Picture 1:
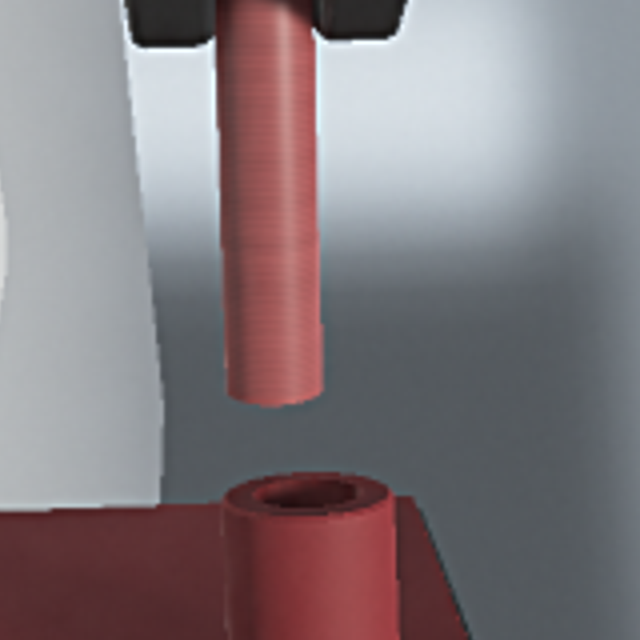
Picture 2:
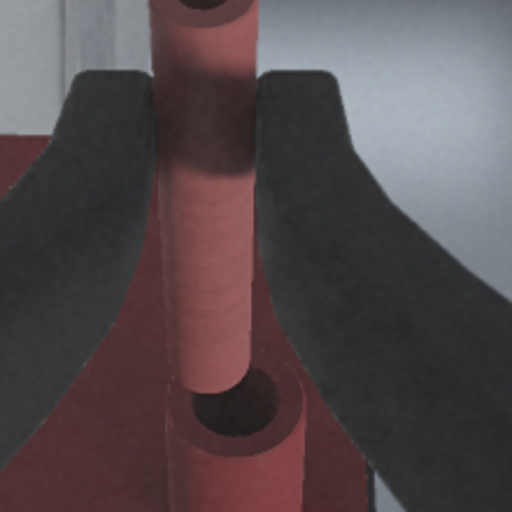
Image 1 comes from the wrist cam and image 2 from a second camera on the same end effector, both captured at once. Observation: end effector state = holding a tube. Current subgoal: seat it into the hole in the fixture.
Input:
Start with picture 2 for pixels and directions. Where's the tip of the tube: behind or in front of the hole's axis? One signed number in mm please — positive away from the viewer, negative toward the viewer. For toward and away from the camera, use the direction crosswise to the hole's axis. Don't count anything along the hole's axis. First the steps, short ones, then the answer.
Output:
Picture 2: leading end at (208, 355), hole at (235, 398)
Picture 1: leading end at (274, 388), hole at (307, 493)
Let g be the gap along the axis, d the offset away from picture 2's camera, and s the offset to the right in picture 2
s ≈ -2.9 mm
In picture 2 it looks 4.4 mm out along the axis: 0.62 g + 0.79 d + 0.01 s = 4.4
In picture 1 it looks 9.5 mm out along the axis: 0.96 g + 0.26 d + 0.02 s = 9.5
Solving: g = 10.7 mm, d = -2.8 mm
Answer: -2.8

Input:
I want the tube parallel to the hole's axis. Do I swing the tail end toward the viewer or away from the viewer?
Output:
away

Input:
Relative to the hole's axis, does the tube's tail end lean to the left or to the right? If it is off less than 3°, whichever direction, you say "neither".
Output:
neither

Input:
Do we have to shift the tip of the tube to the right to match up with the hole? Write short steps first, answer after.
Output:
Leading end at (208, 355), hole at (235, 398)
Gap along the axis ≈ 10.6 mm
Pushed straight in, it lands at (210, 418)
Its miss has a component of 25.7 px to the left
Scale that way ≈ 8.83 px/mm
Offset = 25.7 / 8.83 = 2.9 mm
Answer: yes

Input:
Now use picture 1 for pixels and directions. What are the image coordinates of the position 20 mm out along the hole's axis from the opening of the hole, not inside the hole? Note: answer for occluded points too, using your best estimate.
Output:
(299, 281)

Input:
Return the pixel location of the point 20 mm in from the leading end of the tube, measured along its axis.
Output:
(268, 175)

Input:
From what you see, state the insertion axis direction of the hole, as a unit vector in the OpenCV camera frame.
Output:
[0.04, 1.00, 0.04]

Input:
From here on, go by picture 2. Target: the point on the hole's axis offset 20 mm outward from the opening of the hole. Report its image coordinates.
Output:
(235, 275)

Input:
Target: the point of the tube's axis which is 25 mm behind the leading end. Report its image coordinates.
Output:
(206, 211)

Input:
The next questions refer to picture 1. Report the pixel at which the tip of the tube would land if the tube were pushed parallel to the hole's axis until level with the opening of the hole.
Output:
(278, 502)
